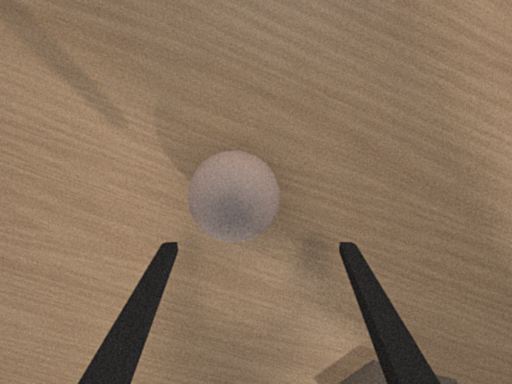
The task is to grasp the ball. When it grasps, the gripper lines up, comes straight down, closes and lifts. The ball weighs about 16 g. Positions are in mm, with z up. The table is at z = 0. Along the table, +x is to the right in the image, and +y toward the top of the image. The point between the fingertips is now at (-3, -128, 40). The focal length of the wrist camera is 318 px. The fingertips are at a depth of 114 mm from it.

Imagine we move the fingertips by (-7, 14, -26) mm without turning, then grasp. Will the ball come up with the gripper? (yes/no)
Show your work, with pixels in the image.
Open fingertips: (172, 182) and (312, 181)
Their height above the table: 14 mm
Way in: clear.
The fingers overlap it by 22 mm from their tips.
Width at the pads: 36 mm
Once gripped, the pads press on it about 10° from head-on.
Weight: about 16 g
Center of mass: (234, 196), 5 mm horizontally from the middle of where it's gripped
The pads can hold that.
Answer: yes

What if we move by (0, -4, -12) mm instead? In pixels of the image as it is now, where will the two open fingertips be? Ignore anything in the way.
(185, 237) and (331, 237)

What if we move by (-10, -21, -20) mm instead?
(170, 259) and (300, 259)
